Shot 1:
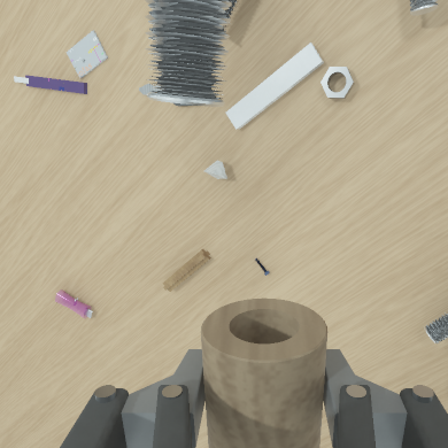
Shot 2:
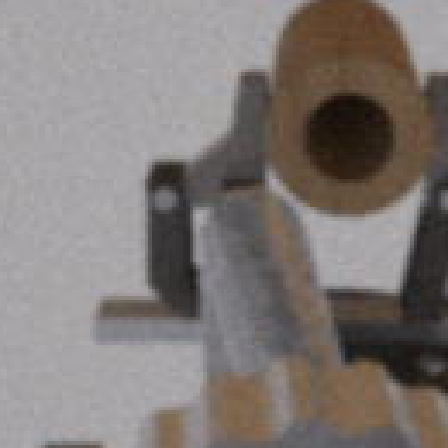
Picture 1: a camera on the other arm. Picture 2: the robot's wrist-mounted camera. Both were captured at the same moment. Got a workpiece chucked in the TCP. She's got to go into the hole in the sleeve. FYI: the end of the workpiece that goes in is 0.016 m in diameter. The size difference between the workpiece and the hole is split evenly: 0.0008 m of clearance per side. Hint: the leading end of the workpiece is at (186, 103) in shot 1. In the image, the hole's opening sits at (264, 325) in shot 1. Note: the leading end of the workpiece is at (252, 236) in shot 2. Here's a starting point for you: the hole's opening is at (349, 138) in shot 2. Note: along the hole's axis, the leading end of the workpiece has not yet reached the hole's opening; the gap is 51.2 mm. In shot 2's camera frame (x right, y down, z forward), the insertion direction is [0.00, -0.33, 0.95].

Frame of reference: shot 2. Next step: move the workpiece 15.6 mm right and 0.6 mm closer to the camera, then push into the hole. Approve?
No. Tilt the workpiece's back end 6 deg left, pivoting on its leading end. Then make that move, and guide it straight in.
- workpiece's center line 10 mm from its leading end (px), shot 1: (187, 47)
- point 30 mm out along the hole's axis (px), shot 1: (264, 206)
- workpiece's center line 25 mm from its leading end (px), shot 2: (263, 305)
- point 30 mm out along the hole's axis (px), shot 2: (354, 189)
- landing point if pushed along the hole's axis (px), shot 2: (264, 140)
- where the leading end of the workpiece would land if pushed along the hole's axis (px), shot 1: (201, 326)
